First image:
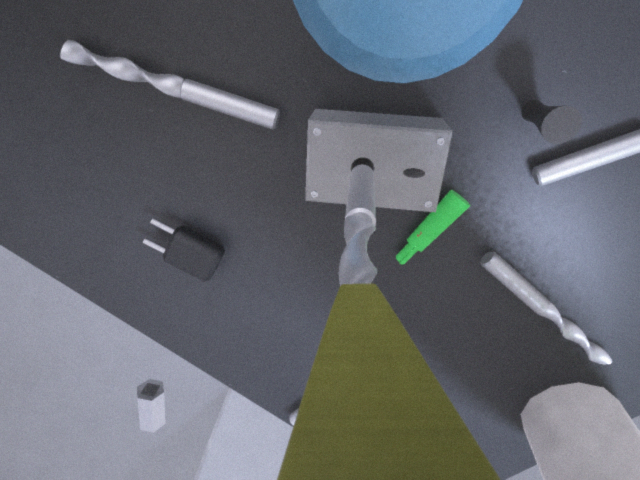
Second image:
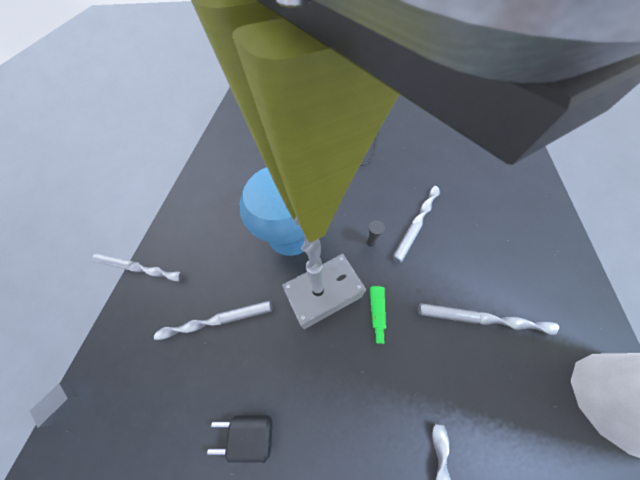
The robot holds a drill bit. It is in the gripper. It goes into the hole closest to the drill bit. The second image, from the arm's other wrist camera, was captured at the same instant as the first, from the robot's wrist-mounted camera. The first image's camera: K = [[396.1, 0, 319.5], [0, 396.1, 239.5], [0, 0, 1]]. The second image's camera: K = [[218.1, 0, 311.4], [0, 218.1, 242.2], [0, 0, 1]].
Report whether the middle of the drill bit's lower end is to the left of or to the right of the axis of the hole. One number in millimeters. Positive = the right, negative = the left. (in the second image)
0.0
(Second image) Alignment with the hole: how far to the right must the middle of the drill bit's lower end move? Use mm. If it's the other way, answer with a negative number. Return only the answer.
0.0
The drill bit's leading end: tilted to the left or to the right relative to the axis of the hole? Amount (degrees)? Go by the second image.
0°
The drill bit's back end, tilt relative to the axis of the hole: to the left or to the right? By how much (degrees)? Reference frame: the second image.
0°
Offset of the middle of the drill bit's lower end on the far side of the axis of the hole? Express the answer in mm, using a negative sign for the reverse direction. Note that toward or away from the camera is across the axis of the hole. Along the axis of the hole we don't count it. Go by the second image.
0.0
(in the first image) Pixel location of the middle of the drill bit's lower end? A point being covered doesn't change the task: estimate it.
[362, 175]
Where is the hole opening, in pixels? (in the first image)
[362, 168]
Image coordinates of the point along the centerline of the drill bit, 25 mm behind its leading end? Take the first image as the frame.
[361, 192]
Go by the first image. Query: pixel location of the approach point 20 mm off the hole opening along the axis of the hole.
[361, 180]
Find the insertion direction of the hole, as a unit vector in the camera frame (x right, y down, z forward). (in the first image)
[0.11, -0.47, 0.88]
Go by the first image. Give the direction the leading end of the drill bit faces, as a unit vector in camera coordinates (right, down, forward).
[0.11, -0.47, 0.88]
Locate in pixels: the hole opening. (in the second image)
[318, 290]
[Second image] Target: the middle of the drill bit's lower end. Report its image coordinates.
[317, 287]
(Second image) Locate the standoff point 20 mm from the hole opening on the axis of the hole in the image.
[317, 284]
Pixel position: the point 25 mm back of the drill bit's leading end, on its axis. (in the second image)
[316, 279]
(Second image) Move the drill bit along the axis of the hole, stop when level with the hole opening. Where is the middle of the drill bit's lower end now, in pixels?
[318, 290]
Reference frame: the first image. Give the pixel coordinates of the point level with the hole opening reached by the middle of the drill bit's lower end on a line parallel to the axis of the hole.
[362, 168]
